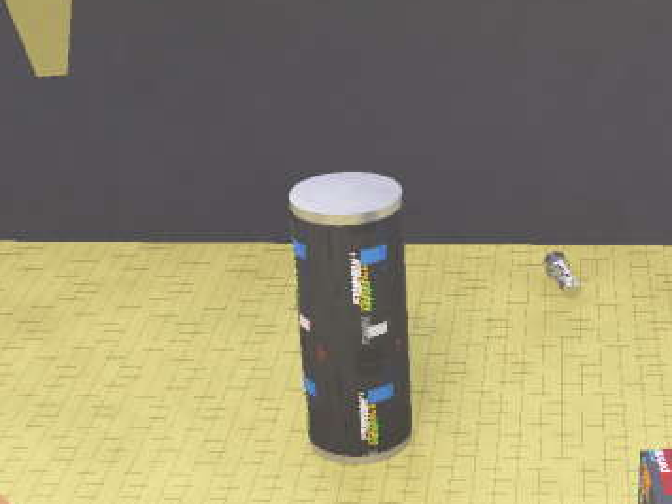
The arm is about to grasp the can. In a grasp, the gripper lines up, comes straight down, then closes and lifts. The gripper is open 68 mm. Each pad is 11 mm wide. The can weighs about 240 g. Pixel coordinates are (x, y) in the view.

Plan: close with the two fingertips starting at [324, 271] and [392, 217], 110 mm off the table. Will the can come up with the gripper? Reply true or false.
true
